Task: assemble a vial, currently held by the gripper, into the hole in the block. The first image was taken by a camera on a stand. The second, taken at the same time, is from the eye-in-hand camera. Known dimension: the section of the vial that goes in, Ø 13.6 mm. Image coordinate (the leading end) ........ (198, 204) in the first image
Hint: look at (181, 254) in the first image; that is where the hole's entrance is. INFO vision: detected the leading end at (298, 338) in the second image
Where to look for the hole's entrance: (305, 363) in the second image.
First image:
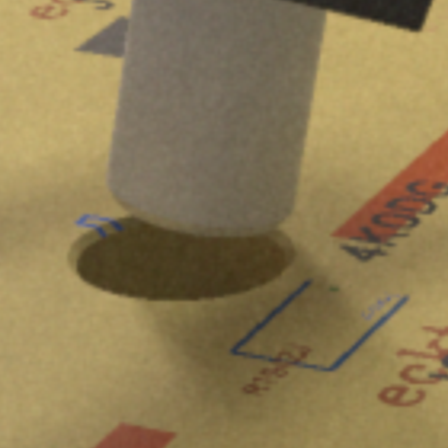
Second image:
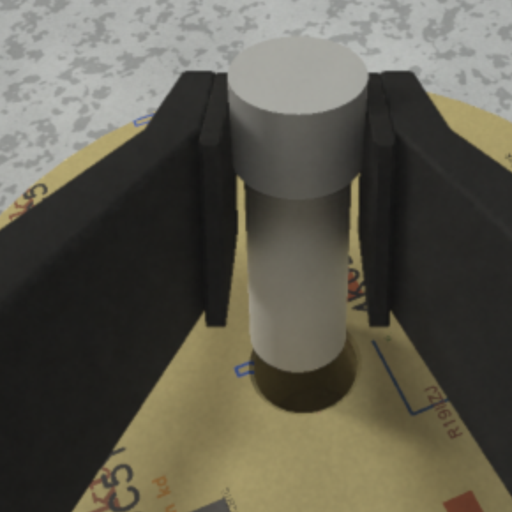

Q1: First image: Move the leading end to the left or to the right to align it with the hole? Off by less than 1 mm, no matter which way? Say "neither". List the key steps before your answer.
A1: Leading end at (198, 204), hole at (181, 254)
Gap along the axis ≈ 2.8 mm
Pushed straight in, it lands at (199, 241)
Its miss has a component of 18.3 px to the right
Scale that way ≈ 14.09 px/mm
Offset = 18.3 / 14.09 = 1.3 mm
=> left
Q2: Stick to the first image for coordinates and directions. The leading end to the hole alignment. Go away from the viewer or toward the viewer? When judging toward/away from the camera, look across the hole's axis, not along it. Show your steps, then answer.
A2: The first image: leading end at (198, 204), hole at (181, 254)
The second image: leading end at (298, 338), hole at (305, 363)
Let g be the gap along the axis, d the offset away from the first image's camera, and s the offset to the right in the first image
s ≈ 1.3 mm
In the first image it looks 3.4 mm out along the axis: 0.92 g + 0.4 d = 3.4
In the second image it looks -0.5 mm across the axis (right is positive): -0.66 d + 0.75 s = -0.5
Solving: g = 2.7 mm, d = 2.2 mm
=> toward
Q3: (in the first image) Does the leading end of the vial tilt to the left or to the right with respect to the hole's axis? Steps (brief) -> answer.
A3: Leading end at (198, 204)
10 mm back along its center line: (219, 71)
If it were straight, that would be at (194, 72)
The difference has a component of 24.9 px to the right
At about 14.31 px/mm, that's 24.9 / 14.31 = 1.7 mm
Its upper end leans asin(1.7 / 10) = 10° that way, so its leading end points to the left
=> left
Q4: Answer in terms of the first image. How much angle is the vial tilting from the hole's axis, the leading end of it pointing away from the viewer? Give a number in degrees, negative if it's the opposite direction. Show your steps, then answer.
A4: If it were straight, the vial would be seen about 67° from end-on
It's seen about 70° from end-on
Its upper end leans 70 - 67 = 3° away from the viewer, so its leading end points toward the viewer
=> -3
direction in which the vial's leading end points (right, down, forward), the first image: [-0.15, 0.90, 0.40]
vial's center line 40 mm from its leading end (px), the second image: (297, 110)
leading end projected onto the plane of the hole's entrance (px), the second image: (299, 349)
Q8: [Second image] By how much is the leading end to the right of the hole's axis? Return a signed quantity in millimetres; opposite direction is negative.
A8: -0.5
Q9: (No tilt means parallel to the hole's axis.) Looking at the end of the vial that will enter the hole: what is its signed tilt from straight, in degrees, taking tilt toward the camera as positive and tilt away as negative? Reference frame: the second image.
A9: 9°
